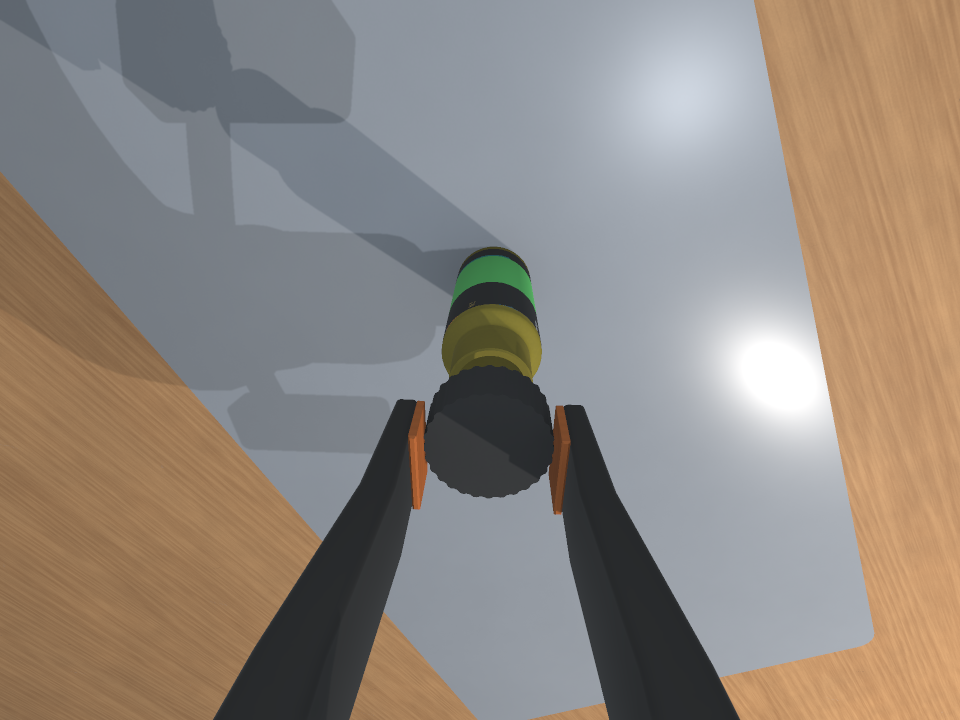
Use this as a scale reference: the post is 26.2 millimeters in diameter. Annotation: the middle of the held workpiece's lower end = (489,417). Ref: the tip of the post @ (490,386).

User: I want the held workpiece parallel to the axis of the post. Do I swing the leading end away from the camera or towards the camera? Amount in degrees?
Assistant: 0.0°

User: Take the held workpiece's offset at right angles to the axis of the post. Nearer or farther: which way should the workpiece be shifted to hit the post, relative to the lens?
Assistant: Farther

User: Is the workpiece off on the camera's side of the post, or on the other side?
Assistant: the camera's side

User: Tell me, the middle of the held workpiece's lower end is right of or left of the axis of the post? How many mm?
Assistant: 0 mm

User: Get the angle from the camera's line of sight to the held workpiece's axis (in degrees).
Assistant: 35.2

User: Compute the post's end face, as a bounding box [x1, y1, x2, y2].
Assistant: [449, 350, 531, 419]

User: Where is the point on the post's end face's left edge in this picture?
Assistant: (449,385)

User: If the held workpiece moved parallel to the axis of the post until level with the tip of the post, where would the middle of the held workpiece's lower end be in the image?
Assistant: (490,382)

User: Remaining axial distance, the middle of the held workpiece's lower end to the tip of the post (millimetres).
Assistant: 18 mm
